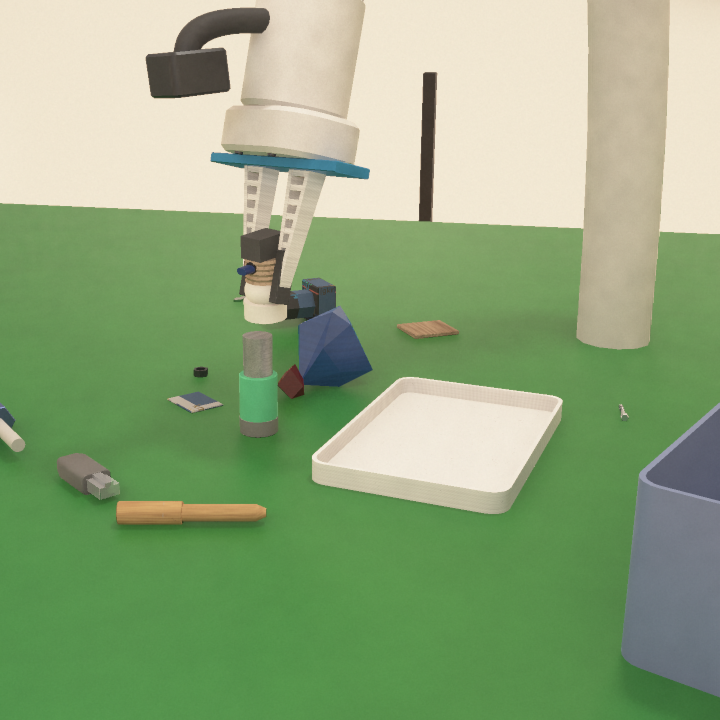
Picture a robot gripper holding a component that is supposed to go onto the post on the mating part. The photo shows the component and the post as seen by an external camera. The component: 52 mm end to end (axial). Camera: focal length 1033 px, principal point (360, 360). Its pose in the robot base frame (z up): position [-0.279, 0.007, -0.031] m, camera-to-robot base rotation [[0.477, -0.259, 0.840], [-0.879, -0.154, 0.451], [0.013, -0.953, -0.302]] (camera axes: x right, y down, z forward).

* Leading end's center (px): (265, 316)
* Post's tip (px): (257, 335)
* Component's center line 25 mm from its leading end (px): (264, 277)
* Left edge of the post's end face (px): (242, 335)
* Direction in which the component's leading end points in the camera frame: [0.00, 0.92, 0.39]
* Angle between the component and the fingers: 19°
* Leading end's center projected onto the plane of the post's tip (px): (266, 337)

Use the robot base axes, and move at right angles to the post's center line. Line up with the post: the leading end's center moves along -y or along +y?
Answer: +y

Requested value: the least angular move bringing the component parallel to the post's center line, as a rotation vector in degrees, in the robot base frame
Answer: [-2, 5, 0]

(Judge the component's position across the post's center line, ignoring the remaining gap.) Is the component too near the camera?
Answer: Yes

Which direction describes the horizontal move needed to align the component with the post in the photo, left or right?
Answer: Left

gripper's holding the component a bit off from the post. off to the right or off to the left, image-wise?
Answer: to the right

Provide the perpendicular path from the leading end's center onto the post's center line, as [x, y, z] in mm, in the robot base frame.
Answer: [1.1, 7.0, 0.0]

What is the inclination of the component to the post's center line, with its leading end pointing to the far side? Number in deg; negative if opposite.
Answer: 5
